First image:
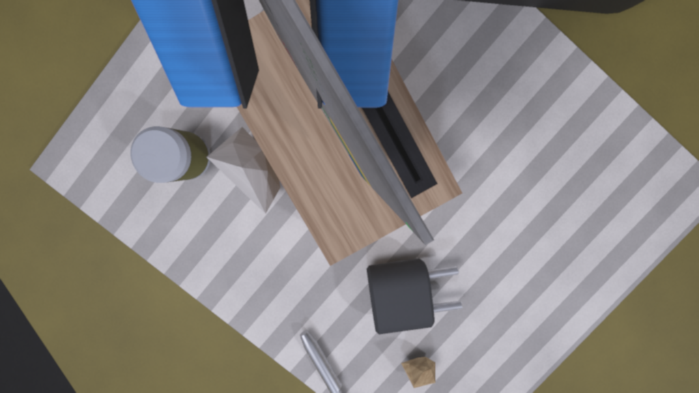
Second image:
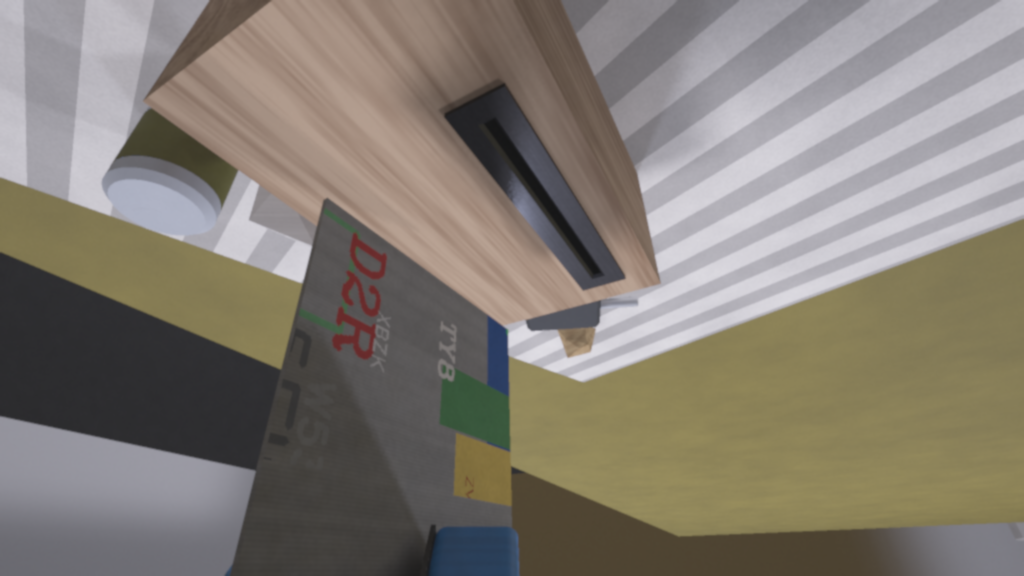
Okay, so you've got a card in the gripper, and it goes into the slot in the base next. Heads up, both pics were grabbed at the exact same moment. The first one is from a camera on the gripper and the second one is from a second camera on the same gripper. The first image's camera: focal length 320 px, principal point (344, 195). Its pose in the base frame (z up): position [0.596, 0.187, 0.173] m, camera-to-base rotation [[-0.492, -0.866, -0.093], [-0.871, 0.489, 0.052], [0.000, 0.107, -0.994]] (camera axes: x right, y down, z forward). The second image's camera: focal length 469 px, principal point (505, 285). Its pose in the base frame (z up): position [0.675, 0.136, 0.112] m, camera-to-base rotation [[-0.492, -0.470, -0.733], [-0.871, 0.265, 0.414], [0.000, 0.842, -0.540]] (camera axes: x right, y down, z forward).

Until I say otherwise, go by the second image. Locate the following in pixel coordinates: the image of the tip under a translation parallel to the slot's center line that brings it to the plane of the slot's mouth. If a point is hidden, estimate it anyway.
(442, 209)
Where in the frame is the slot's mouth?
(553, 215)
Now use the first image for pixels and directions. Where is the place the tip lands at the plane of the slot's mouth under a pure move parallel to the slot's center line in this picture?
(325, 115)
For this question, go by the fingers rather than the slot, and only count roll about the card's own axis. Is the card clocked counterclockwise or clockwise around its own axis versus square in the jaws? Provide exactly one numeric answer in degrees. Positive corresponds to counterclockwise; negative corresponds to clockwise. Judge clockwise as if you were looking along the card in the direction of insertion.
31
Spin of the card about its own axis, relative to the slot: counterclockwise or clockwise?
Counterclockwise
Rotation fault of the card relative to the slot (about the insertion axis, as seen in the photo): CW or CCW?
CCW
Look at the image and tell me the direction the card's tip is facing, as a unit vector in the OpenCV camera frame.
[-0.01, -0.13, 0.99]
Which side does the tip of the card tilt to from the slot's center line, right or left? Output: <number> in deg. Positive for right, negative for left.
-1
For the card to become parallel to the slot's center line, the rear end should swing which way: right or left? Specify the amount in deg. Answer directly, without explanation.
Left, 1°
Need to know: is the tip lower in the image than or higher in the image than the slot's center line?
Higher
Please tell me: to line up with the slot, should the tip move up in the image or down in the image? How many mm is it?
Down, 2 mm
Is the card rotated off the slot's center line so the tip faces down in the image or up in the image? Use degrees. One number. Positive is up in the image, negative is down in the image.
1
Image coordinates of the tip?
(322, 108)
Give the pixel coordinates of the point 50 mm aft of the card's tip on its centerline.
(306, 70)
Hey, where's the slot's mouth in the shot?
(386, 120)
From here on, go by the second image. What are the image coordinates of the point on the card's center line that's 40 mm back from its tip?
(418, 501)
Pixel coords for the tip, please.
(435, 277)
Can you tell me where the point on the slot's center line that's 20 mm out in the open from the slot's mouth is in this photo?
(559, 292)
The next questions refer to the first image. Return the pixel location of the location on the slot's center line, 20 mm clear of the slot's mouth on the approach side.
(394, 112)
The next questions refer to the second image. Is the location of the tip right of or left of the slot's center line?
Left
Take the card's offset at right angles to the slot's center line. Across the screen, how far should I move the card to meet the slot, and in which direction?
24 mm to the right
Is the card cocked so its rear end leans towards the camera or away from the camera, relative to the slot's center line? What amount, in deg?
Away, 1°
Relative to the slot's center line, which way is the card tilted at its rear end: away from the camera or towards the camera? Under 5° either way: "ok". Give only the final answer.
ok
